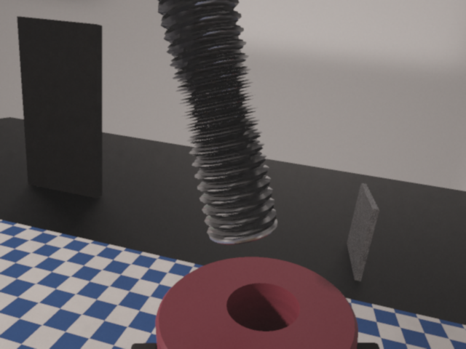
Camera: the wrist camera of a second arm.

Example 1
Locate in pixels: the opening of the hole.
[262, 304]
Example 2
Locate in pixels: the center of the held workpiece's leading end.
[243, 230]
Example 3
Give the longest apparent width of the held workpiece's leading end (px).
66 px
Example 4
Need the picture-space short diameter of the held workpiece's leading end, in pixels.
24 px
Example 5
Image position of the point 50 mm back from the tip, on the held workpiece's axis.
[205, 42]
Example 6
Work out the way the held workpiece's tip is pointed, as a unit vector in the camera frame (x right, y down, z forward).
[0.19, 0.96, 0.20]
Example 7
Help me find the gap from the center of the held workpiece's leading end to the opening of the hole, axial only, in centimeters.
2.2 cm
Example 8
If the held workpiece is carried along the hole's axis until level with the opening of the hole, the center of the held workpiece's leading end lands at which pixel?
[243, 297]
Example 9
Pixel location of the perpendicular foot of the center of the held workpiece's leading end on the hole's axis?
[264, 235]
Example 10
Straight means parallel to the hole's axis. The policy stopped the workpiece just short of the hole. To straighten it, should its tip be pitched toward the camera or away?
Its tip should be pitched away from the camera.
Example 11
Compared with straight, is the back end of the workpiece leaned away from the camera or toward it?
Away from the camera
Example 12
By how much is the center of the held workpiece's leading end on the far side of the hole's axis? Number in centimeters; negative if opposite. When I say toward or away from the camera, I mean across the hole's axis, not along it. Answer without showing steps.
+0.3
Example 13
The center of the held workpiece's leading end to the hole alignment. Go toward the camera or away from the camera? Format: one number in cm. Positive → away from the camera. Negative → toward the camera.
-0.3
